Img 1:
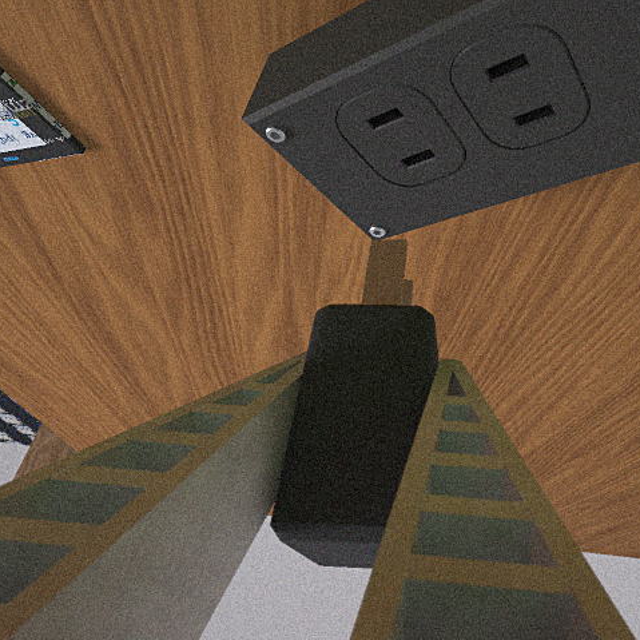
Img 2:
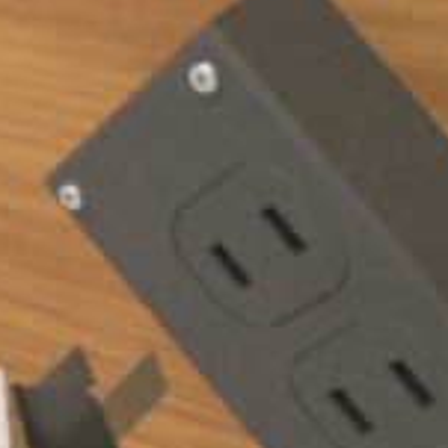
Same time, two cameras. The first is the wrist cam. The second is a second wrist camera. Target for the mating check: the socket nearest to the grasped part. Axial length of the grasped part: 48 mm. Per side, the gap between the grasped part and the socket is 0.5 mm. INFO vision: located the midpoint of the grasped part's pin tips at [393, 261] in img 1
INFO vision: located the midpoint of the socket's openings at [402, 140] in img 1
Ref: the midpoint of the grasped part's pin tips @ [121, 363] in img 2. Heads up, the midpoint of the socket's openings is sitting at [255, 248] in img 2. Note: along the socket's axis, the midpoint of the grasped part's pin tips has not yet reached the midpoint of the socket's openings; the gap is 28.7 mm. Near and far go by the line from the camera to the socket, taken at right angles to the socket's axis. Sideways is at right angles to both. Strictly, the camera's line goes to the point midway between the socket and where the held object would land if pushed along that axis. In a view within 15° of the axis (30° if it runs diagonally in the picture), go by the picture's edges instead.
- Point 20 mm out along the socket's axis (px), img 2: [176, 321]
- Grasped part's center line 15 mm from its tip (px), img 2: [53, 431]
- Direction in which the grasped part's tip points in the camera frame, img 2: [0.63, -0.49, 0.60]
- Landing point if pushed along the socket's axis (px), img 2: [238, 257]
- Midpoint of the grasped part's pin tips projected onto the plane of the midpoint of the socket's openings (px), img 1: [410, 152]
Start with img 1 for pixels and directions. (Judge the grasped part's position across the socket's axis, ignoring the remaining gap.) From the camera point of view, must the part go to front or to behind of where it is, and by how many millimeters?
To front, 3.2 mm
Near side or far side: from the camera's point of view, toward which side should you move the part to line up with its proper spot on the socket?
Near side
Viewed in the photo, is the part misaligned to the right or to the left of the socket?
Right
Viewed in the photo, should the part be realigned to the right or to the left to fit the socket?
Left
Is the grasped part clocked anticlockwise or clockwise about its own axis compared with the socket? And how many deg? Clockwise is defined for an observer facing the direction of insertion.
Clockwise, 28°
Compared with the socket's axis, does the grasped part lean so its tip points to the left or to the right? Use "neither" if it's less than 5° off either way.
neither
